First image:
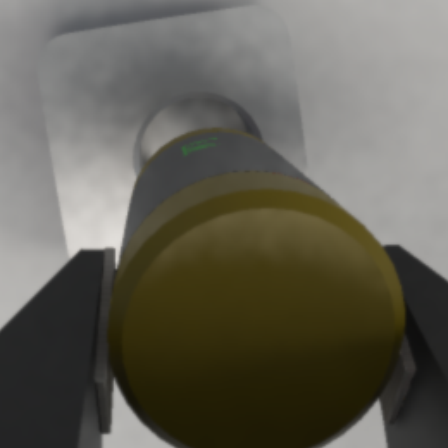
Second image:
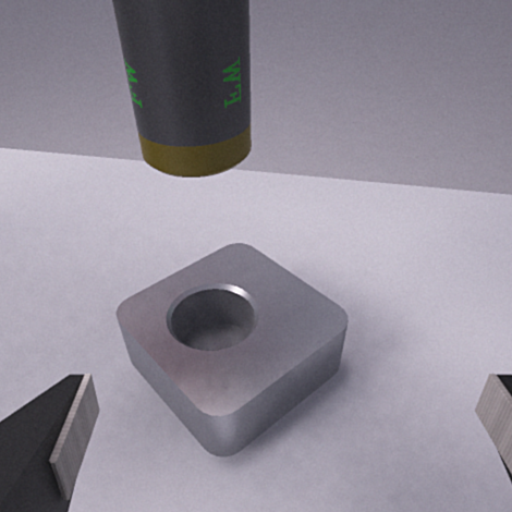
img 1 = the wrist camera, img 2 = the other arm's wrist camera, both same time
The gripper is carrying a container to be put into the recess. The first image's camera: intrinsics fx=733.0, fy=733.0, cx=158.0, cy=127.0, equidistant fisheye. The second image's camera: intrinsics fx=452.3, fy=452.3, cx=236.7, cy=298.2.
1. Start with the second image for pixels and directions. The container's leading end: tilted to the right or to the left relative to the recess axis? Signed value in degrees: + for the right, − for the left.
0
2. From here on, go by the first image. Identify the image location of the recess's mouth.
(199, 158)
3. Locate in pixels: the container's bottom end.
(214, 211)
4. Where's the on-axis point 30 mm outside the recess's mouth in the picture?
(205, 172)
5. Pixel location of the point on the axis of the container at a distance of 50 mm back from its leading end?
(238, 277)
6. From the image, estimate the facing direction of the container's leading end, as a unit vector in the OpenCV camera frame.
[0.00, -0.10, 1.00]
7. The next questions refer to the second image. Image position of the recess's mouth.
(212, 314)
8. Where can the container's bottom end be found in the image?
(197, 153)
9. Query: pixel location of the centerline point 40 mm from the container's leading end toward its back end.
(184, 25)
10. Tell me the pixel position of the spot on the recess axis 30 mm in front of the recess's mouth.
(207, 266)
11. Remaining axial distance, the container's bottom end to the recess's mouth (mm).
81.6 mm
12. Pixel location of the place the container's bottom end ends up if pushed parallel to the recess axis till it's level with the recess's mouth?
(213, 312)
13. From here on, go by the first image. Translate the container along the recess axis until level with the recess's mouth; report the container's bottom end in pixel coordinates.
(196, 159)
